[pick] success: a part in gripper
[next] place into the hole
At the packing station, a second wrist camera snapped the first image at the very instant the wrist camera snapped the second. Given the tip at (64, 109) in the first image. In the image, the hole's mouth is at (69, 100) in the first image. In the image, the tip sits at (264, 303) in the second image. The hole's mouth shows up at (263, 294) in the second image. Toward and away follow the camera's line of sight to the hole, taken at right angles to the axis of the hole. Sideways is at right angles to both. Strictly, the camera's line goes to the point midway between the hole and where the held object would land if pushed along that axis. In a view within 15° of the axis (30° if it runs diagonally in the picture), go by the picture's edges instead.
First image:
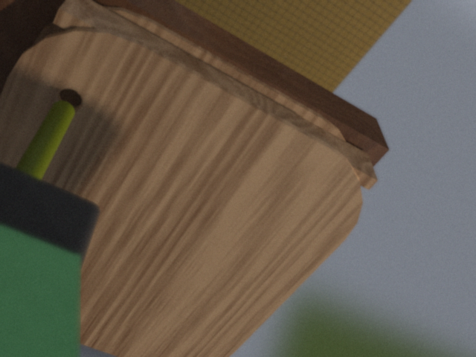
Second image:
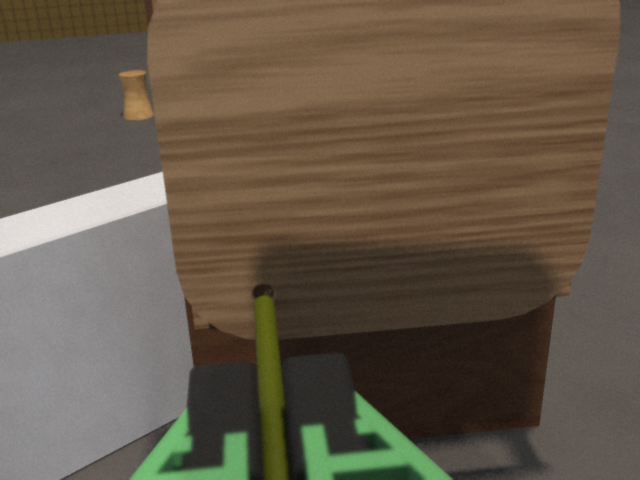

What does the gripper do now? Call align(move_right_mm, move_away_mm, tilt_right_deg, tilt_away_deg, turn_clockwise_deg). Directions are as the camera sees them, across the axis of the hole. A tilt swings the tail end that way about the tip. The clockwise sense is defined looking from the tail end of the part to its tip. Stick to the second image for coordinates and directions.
align(0.0, 0.0, 0, 0, 0)
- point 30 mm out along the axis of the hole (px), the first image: (14, 198)
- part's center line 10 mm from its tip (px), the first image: (48, 137)
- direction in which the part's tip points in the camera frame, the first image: [0.00, -0.59, 0.81]
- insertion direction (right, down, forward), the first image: [0.00, -0.59, 0.81]
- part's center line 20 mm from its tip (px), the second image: (268, 360)
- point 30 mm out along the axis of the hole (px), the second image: (270, 383)
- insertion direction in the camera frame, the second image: [-0.11, -0.43, 0.90]
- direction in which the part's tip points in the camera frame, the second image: [-0.11, -0.43, 0.90]
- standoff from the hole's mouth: 4 mm
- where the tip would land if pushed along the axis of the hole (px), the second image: (263, 294)
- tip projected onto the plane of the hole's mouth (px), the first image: (69, 100)
